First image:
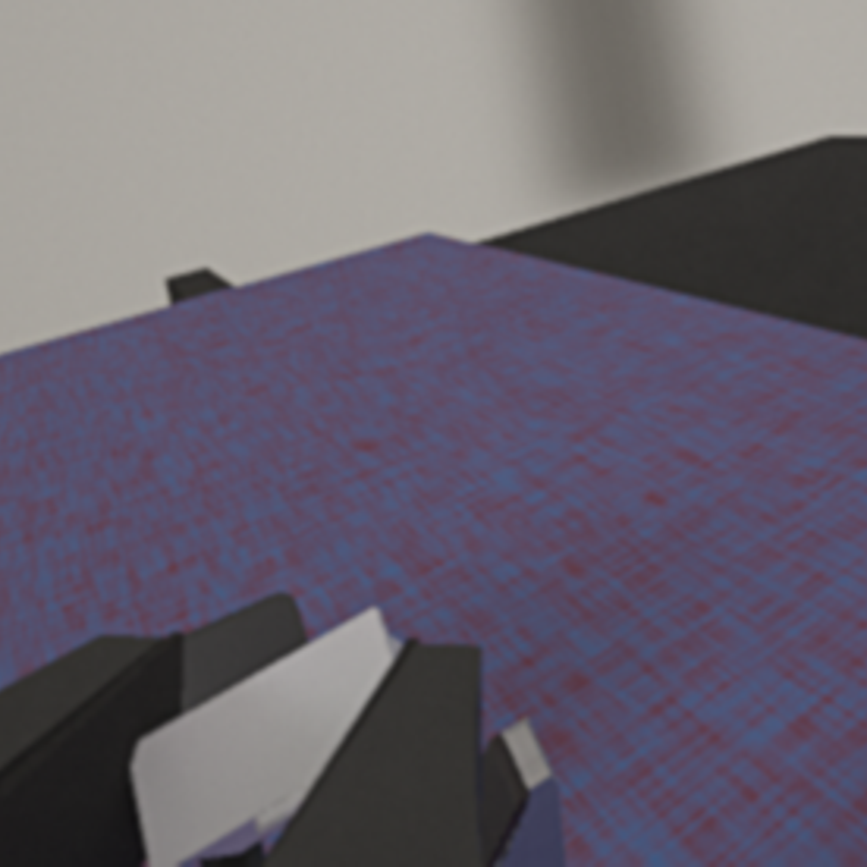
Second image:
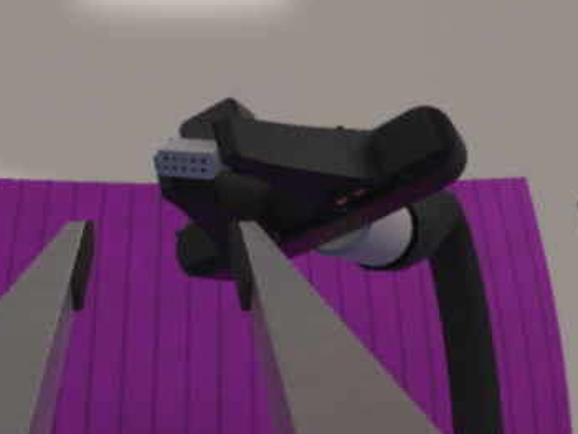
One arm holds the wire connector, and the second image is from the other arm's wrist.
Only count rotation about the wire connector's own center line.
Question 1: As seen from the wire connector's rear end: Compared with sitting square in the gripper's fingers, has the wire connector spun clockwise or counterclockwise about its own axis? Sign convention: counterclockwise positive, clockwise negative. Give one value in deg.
31.5

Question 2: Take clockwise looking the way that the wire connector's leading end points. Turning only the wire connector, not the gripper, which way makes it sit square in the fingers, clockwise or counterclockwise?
Clockwise
